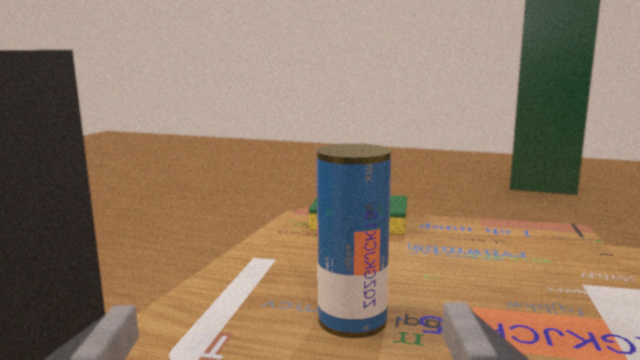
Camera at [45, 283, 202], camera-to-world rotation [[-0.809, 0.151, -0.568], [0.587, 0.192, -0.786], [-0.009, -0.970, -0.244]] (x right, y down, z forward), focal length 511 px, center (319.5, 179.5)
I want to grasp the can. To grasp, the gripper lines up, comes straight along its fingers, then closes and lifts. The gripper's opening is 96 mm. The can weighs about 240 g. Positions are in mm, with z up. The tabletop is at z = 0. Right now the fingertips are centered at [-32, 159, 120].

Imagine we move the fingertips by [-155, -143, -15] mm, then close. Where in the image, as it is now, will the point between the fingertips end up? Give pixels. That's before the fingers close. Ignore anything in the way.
[364, 191]

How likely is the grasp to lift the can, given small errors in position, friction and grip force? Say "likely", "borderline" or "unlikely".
borderline
